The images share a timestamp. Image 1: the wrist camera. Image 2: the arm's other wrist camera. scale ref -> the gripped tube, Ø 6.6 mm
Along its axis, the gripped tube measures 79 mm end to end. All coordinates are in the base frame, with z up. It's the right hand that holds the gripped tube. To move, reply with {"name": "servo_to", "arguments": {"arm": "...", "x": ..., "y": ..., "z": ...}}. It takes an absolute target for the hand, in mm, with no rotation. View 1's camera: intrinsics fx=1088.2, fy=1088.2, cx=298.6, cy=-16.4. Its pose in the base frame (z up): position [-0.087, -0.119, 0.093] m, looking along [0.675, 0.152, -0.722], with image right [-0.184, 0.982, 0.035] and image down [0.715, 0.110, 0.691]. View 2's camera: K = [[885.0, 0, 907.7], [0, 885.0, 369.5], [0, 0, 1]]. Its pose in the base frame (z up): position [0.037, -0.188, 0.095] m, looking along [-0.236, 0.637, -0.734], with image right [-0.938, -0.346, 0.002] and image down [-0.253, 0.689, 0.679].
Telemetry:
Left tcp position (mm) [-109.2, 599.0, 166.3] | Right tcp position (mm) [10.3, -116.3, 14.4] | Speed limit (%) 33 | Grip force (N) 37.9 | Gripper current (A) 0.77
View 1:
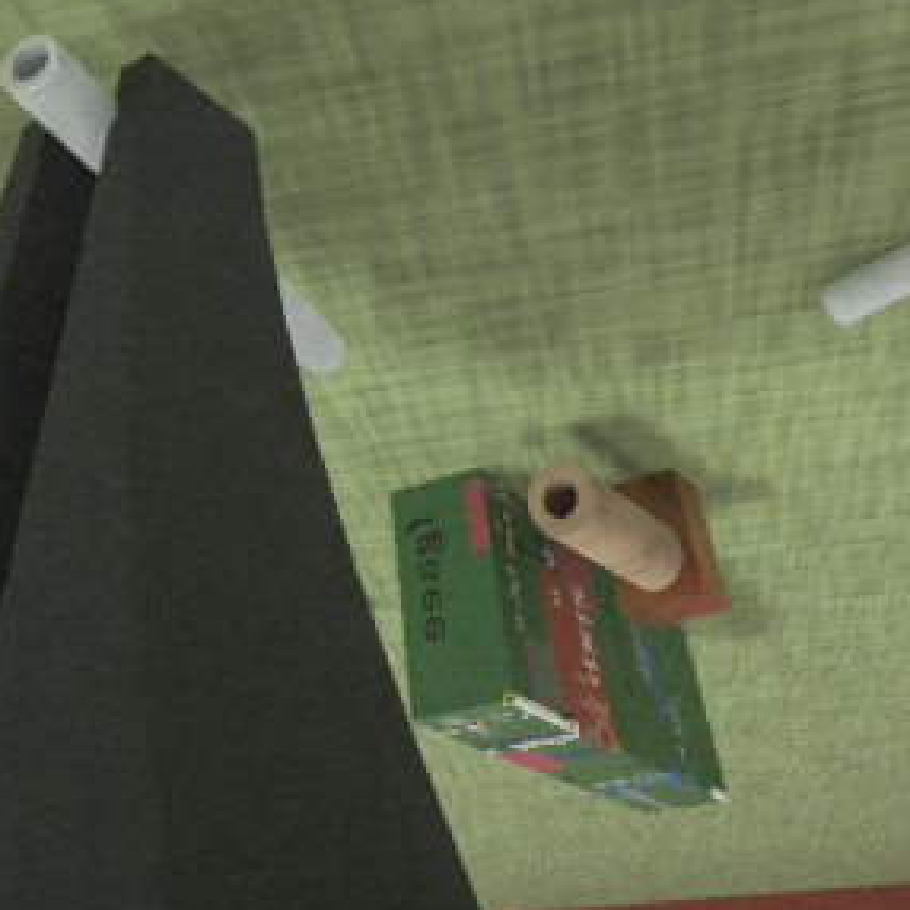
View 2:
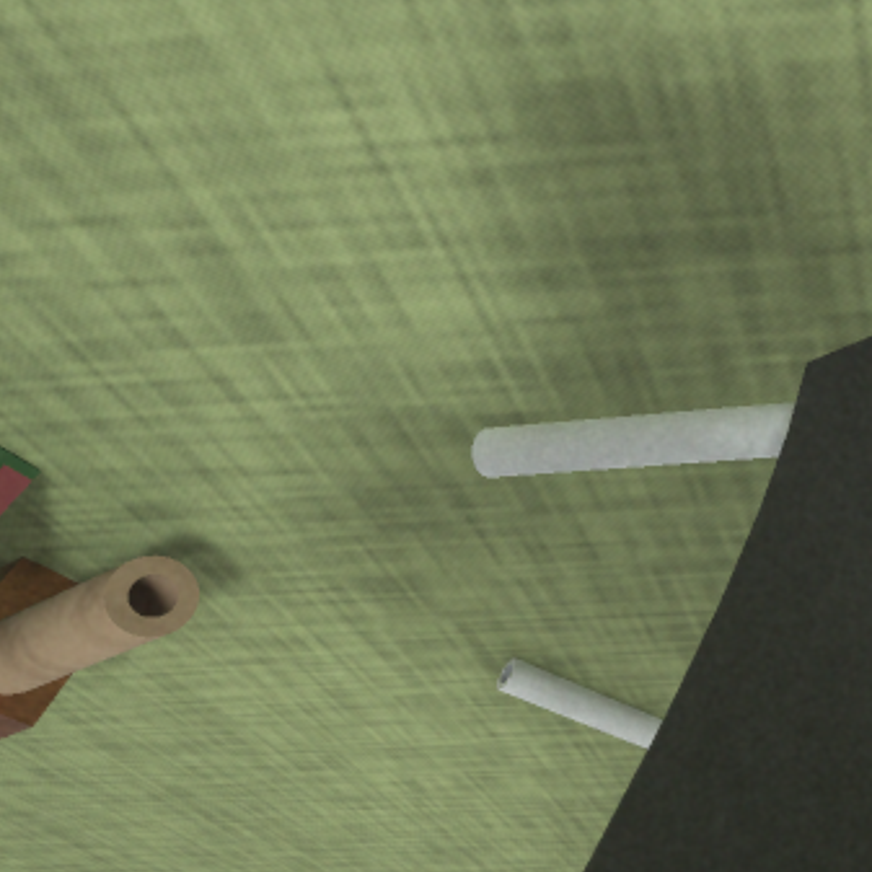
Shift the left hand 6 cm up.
{"name": "servo_to", "arguments": {"arm": "left", "x": -109.2, "y": 599.0, "z": 226.3}}

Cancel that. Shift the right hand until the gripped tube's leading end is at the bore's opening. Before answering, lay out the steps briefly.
Now at [10.3, -116.3, 14.4]
Move by [49.1, 54.5, -0.1]
x: 10.3 + 49.1 = 59.4
y: -116.3 + 54.5 = -61.8
z: 14.4 - 0.1 = 14.3
So: {"name": "servo_to", "arguments": {"arm": "right", "x": 59.4, "y": -61.8, "z": 14.3}}
